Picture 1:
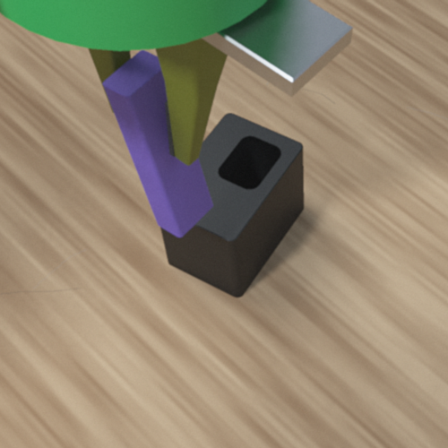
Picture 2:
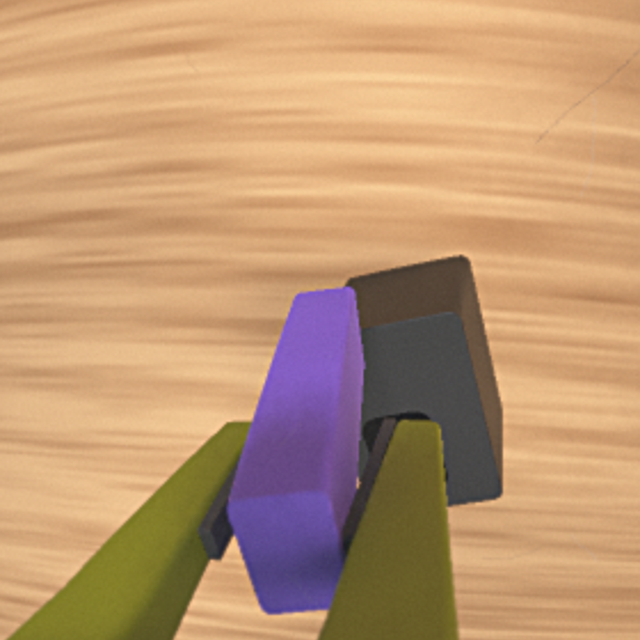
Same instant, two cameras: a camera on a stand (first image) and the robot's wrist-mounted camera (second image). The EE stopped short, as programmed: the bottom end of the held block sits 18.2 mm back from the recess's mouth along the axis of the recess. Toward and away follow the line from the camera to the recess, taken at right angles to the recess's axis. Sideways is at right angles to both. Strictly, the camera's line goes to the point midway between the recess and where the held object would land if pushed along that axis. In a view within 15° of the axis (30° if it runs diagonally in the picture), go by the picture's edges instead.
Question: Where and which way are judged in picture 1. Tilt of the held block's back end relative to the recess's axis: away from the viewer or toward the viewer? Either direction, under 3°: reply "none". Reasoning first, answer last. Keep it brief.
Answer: If it were straight, the held block would be seen about 36° from end-on
It's seen about 42° from end-on
Its back end leans 42 - 36 = 6° away from the viewer, so its leading end points toward the viewer
Answer: away
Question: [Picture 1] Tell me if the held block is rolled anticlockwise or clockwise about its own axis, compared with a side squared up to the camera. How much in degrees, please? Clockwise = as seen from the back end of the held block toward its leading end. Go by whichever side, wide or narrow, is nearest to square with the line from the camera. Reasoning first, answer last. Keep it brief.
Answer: Across its leading end, its midline runs from x=168, y=231 to x=202, y=198
Square to the camera, that would run from x=161, y=223 to x=209, y=206
So it's rolled about 32° anticlockwise
Answer: 32° anticlockwise
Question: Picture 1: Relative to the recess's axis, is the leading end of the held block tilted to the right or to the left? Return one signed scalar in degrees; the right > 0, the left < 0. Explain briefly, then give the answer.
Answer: Leading end at x=185, y=214
50 mm back along its center line: x=146, y=105
If it were straight, that would be at x=167, y=113
The difference has a component of 19.9 px to the left
At about 3.45 px/mm, that's 19.9 / 3.45 = 5.8 mm
Its back end leans asin(5.8 / 50) = 7° that way, so its leading end points to the right
Answer: 7
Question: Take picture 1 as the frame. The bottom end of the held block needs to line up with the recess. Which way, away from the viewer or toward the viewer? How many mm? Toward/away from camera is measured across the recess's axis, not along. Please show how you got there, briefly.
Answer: Picture 1: leading end at x=185, y=214, recess at x=249, y=162
Picture 2: leading end at x=329, y=332, recess at x=405, y=455
Let g be the gap along the axis, d the offset away from picture 1's camera, and s the offset to the right in picture 1
s ≈ -24.3 mm
In picture 1 it looks -15.5 mm out along the axis: 0.63 g + 0.78 d + 0.04 s = -15.5
In picture 2 it looks -18.7 mm across the axis (right is positive): 0.89 d - 0.45 s = -18.7
Solving: g = 18.2 mm, d = -33.3 mm
Answer: 33.3 mm away
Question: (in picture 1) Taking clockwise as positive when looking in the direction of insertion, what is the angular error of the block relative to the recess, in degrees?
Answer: 9°
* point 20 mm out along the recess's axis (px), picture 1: x=246, y=126
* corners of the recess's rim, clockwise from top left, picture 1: x=246, y=132, x=285, y=150, x=253, y=193, x=213, y=174
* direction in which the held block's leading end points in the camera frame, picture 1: [0.16, 0.62, 0.77]
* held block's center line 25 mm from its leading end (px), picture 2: x=317, y=394
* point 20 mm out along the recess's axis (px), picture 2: x=395, y=508
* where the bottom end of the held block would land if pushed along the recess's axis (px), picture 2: x=348, y=295
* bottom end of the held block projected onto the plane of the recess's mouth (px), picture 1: x=191, y=245
